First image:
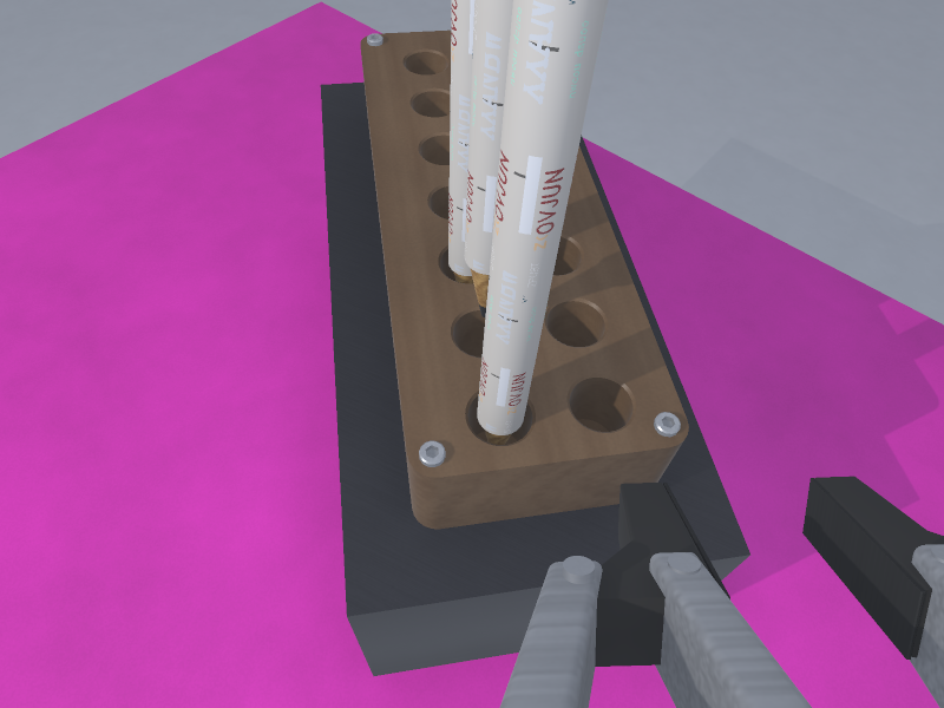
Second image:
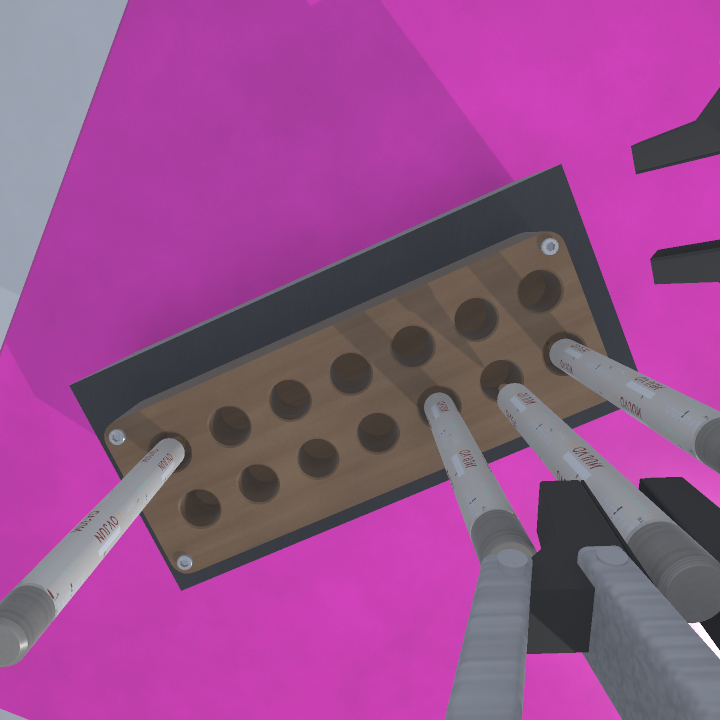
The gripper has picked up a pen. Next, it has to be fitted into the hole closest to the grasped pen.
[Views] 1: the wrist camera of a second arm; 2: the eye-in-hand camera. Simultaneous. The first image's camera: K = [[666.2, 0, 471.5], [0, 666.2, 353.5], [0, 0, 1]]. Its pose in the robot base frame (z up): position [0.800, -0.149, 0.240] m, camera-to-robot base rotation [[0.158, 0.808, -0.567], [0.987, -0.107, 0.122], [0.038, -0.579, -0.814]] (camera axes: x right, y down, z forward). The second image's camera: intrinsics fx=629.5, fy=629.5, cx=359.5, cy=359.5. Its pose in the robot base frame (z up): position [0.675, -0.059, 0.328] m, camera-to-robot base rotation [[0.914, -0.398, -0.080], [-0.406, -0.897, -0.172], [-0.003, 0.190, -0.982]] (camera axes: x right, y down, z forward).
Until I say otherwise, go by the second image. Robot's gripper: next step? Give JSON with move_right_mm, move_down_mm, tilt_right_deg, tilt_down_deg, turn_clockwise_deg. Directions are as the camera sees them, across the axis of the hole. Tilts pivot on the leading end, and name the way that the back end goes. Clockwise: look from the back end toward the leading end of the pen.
{"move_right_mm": 1.4, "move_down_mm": -0.4, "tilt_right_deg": 0, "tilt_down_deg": 0, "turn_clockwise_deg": 0}

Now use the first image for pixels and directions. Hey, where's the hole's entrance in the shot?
(483, 331)

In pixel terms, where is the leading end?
(483, 315)

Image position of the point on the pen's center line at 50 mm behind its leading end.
(497, 148)

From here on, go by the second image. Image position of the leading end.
(500, 384)

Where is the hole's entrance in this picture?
(501, 380)

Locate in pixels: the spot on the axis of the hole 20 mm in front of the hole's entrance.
(514, 394)

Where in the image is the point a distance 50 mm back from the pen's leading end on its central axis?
(539, 426)

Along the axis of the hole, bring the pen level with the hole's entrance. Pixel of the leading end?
(497, 381)

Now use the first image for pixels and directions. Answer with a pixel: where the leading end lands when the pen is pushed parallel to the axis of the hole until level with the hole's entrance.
(482, 326)

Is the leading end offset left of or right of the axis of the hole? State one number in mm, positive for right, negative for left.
-0.1
